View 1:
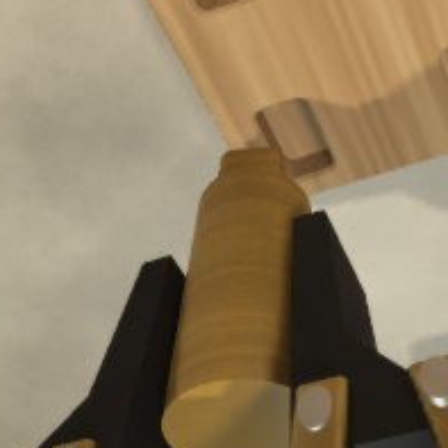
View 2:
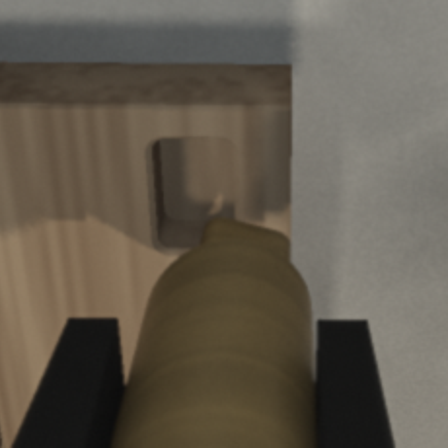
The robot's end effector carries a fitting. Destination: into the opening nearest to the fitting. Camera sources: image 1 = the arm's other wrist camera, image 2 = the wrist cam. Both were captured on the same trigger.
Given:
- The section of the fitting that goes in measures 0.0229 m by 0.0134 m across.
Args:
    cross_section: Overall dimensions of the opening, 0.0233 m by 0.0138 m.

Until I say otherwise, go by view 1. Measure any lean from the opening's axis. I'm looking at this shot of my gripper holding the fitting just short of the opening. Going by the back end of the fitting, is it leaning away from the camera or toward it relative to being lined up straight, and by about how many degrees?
Away from the camera, 5°
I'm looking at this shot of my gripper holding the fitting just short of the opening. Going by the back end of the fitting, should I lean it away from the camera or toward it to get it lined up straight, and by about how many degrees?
Toward the camera, 5°
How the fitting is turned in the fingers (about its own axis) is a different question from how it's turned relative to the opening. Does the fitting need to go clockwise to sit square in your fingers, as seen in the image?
No
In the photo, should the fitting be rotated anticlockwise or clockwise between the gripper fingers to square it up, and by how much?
It should be rotated 16° anticlockwise between the fingers.
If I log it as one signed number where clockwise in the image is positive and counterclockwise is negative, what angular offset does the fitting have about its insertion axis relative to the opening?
16°
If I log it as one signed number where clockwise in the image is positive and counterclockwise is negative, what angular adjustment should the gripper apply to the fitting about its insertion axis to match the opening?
-16°
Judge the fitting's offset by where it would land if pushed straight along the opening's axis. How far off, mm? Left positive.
8 mm
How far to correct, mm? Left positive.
-8 mm
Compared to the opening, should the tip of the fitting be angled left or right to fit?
Right.
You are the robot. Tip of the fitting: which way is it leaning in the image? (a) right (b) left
b
